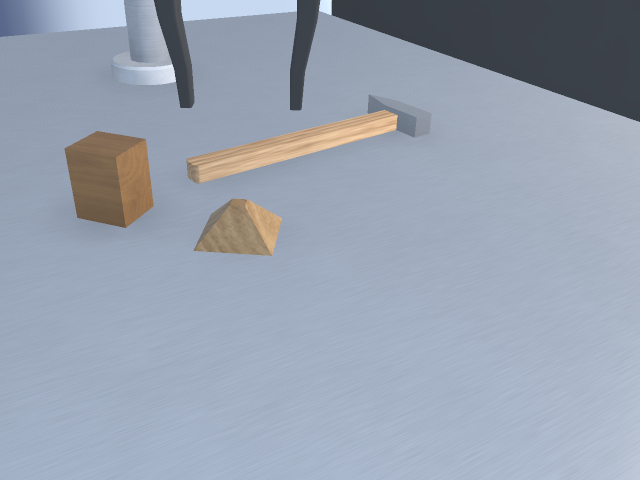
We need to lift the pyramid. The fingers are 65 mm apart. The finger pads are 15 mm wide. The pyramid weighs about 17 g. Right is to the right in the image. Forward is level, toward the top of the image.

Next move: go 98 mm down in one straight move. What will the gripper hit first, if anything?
The table
